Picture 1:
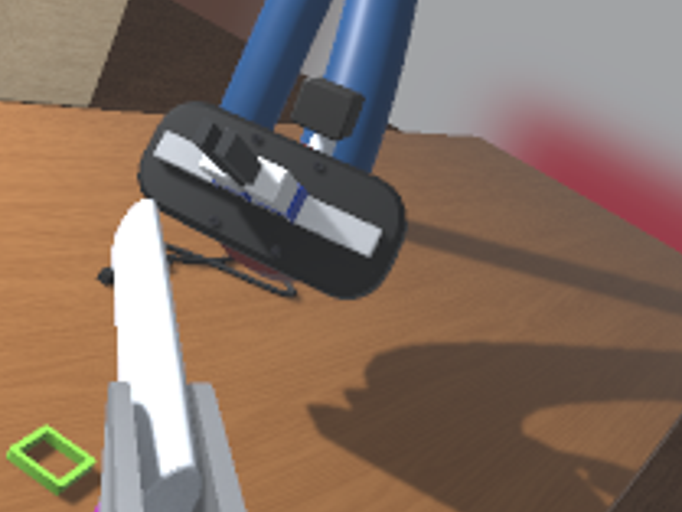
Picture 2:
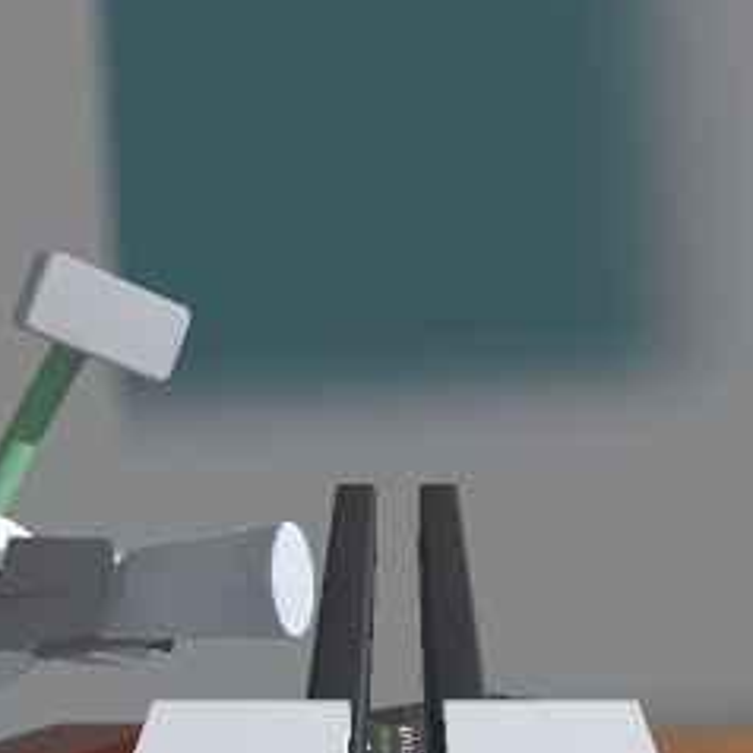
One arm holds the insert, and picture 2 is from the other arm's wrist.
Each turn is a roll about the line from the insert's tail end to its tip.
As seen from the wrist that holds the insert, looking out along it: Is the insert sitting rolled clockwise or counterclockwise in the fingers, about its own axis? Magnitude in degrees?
16.6° clockwise
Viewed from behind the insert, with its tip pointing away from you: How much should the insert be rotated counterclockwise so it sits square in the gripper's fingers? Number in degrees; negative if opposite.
+16.6
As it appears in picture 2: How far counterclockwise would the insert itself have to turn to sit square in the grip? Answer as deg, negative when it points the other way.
-16.6
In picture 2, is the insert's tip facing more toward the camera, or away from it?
toward
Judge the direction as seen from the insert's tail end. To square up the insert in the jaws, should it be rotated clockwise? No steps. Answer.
no
